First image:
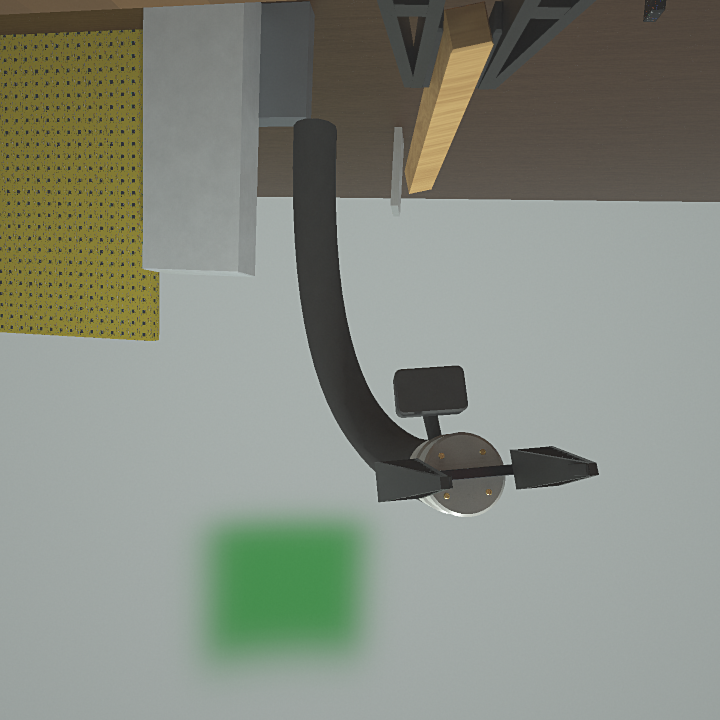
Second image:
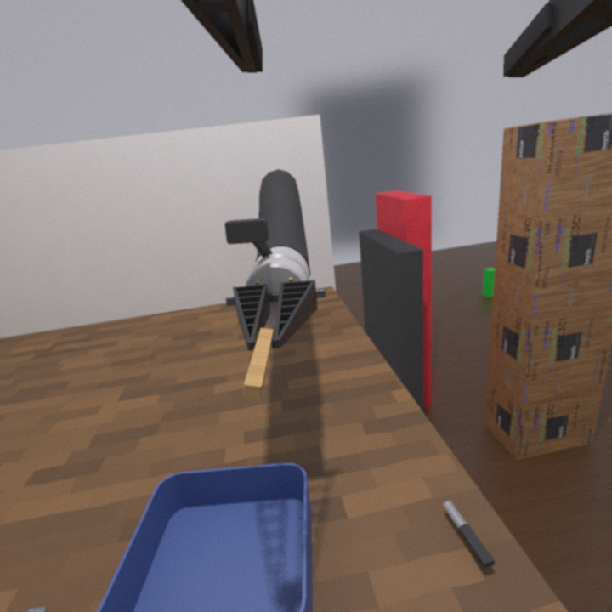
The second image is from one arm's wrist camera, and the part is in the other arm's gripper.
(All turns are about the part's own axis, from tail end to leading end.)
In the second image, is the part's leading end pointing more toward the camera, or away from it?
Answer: toward
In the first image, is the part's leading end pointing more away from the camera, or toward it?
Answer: away
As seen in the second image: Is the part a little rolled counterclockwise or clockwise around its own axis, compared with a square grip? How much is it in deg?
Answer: 13 deg clockwise
